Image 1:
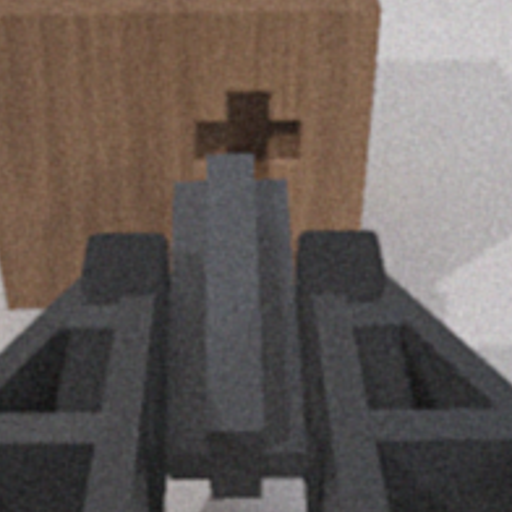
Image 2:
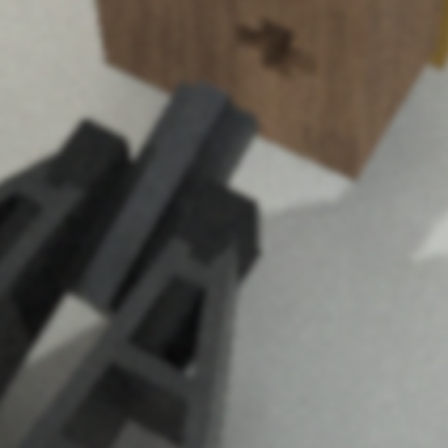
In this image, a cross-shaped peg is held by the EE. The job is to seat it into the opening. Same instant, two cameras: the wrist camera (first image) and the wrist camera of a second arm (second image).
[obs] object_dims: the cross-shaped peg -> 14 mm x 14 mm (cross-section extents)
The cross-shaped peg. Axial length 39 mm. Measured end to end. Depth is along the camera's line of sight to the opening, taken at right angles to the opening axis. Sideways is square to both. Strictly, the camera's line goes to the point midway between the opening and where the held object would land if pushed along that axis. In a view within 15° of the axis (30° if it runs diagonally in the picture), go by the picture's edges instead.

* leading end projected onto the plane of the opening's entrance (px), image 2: [262, 44]
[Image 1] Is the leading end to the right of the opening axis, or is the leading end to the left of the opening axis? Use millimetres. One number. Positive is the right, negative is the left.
-2
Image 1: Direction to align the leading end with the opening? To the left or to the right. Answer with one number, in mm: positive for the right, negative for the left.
2
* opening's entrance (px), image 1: [248, 142]
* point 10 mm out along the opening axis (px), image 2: [245, 94]
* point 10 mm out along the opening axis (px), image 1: [249, 181]
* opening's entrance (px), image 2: [275, 51]
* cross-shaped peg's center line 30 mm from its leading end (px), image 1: [234, 395]
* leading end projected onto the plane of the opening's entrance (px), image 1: [229, 141]
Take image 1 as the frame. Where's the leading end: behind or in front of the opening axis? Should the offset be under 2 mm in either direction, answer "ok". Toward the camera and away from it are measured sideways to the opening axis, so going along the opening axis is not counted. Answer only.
ok
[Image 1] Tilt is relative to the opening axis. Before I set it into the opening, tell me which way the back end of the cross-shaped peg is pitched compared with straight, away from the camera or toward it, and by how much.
Away from the camera by 12°
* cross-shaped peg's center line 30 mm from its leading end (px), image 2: [129, 262]
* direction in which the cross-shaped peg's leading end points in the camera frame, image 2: [0.45, -0.80, 0.41]
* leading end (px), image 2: [220, 104]
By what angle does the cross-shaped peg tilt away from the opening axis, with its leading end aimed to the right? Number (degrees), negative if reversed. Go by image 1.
0
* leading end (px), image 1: [230, 196]
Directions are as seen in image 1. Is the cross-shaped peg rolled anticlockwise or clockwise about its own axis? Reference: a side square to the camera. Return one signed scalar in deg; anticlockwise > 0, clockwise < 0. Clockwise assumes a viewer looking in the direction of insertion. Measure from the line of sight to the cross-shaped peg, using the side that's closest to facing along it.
0
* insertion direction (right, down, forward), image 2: [0.45, -0.68, 0.58]
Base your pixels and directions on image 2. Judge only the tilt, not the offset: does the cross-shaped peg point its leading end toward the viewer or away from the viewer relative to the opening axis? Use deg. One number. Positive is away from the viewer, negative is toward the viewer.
-11
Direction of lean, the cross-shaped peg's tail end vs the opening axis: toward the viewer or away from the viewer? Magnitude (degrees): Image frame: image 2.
away, 11°
